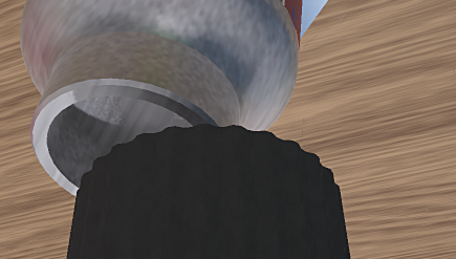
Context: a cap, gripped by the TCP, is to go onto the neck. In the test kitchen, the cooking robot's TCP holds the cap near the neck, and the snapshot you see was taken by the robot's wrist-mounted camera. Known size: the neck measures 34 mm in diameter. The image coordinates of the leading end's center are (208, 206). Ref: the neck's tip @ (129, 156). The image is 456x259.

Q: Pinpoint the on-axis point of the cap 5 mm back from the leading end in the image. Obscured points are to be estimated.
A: (208, 237)
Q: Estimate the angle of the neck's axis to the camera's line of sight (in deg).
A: 52°
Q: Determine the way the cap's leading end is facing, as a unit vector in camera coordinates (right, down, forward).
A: [0.00, -0.67, 0.74]
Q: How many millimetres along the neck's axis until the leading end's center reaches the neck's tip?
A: 10.3 mm
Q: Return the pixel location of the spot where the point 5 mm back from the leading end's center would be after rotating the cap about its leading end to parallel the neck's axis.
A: (203, 235)
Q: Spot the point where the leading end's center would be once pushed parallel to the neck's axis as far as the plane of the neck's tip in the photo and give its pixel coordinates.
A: (217, 152)
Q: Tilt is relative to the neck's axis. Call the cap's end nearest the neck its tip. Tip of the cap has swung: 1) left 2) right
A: 1
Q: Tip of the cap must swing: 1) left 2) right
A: 2
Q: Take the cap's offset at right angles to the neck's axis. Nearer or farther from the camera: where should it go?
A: farther
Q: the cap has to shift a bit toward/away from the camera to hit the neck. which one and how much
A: away, 5.7 mm
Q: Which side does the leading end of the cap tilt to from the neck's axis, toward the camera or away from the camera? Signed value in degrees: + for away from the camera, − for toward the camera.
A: -2
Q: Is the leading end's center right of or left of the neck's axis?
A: Right
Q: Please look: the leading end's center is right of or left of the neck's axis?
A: Right
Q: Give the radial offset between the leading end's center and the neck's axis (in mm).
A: 14.8 mm
